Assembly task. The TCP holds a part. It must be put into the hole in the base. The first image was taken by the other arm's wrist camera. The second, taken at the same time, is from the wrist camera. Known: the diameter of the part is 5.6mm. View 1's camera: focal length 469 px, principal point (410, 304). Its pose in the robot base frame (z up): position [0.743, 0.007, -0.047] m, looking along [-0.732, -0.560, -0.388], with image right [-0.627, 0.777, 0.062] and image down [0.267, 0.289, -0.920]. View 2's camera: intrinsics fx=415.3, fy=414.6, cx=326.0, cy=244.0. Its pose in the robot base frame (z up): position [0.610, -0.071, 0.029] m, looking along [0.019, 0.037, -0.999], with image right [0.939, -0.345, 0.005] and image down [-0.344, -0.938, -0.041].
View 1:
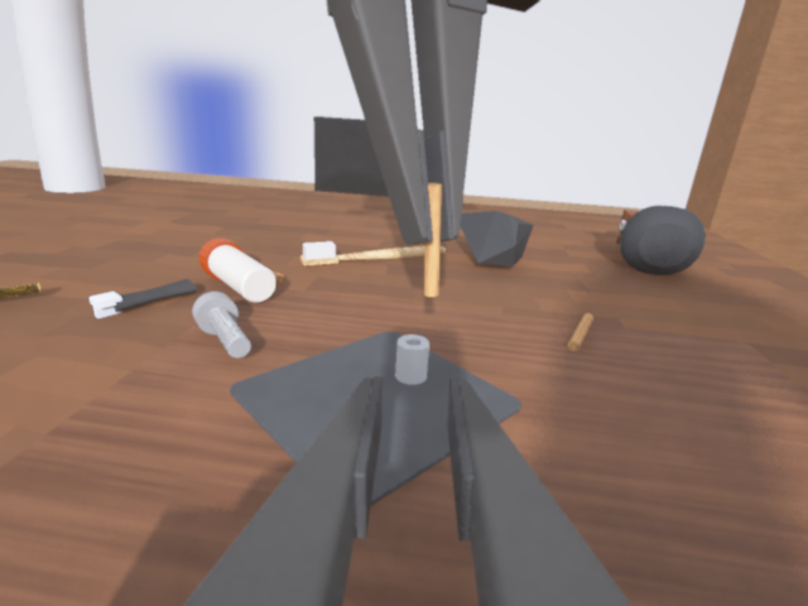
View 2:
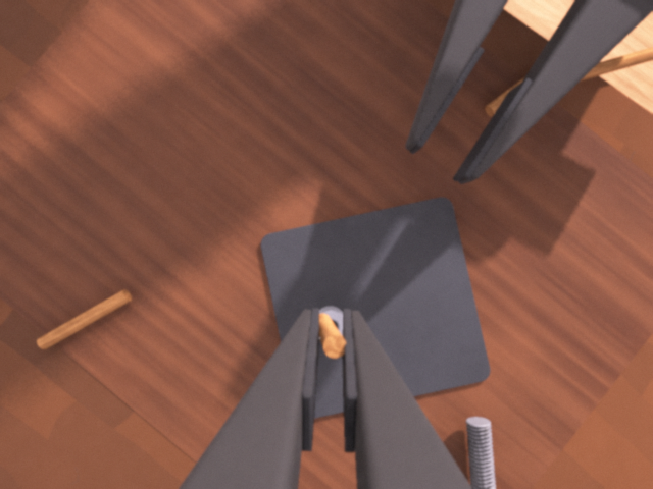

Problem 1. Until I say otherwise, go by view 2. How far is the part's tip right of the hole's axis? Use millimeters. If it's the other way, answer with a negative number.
-3

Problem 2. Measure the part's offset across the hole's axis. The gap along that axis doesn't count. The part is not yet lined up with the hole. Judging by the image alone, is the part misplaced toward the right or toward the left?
Toward the left

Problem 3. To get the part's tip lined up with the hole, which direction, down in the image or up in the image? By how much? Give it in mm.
down, 6 mm

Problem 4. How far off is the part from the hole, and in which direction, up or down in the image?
6 mm up
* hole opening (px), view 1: (413, 341)
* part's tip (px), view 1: (431, 293)
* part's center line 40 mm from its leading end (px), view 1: (433, 190)
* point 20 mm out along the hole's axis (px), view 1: (416, 296)
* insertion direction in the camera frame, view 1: [-0.06, 0.92, 0.39]
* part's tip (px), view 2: (322, 321)
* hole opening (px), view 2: (330, 327)
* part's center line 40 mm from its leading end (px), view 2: (334, 345)
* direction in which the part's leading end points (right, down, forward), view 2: [-0.08, 0.04, 1.00]
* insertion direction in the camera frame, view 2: [0.00, 0.04, 1.00]
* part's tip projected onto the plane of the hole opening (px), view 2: (323, 313)
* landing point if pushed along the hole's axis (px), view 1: (427, 345)
